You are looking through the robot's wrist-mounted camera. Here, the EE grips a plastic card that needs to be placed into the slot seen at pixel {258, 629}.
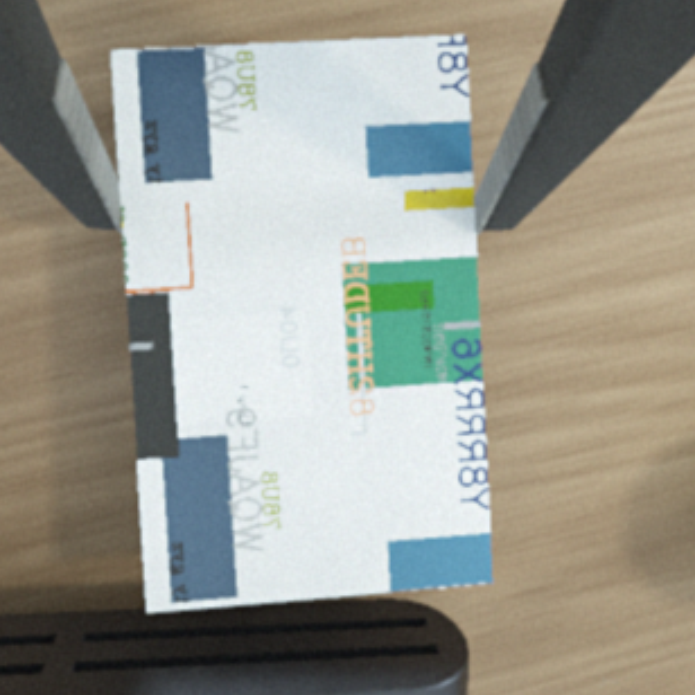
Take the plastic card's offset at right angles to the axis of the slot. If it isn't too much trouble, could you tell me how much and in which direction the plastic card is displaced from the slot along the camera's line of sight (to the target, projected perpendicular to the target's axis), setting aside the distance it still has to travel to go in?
3 mm toward the camera

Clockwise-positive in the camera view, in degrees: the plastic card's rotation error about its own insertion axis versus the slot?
2°

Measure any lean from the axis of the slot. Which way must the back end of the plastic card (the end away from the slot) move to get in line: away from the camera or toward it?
Toward it

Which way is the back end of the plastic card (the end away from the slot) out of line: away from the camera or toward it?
Away from the camera

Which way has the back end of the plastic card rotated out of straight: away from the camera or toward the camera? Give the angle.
Away from the camera, 4°

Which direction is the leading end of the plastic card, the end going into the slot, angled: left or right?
right

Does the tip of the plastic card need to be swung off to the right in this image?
No.

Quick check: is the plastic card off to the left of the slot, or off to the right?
It's off to the right.

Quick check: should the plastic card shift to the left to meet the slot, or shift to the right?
It should shift to the left.

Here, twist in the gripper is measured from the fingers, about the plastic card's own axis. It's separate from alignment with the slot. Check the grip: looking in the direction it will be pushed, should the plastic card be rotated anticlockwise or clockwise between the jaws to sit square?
It should be rotated clockwise between the jaws.

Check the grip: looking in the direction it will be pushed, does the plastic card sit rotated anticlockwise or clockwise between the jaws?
It sits rotated anticlockwise between the jaws.
